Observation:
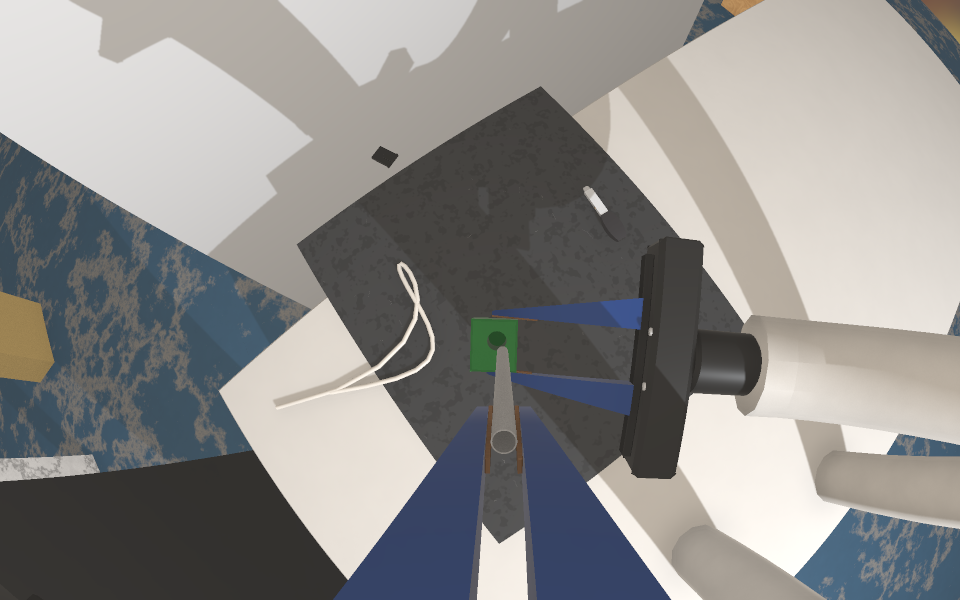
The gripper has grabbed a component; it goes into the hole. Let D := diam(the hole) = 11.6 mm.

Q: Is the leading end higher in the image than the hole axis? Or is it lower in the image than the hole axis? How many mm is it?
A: lower, 4.3 mm
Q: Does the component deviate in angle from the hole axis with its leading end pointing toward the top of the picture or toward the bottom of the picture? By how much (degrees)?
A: up, 2°
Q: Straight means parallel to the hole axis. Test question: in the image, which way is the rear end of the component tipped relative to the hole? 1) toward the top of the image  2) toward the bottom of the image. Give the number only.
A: 2
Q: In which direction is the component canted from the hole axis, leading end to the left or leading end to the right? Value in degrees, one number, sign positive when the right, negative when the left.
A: 0
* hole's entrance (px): (496,340)
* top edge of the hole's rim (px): (496,331)
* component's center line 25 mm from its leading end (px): (502,358)
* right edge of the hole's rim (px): (506,340)
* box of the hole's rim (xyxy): [487, 331, 506, 350]
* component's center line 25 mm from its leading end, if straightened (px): (502,357)
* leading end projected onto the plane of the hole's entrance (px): (502,348)
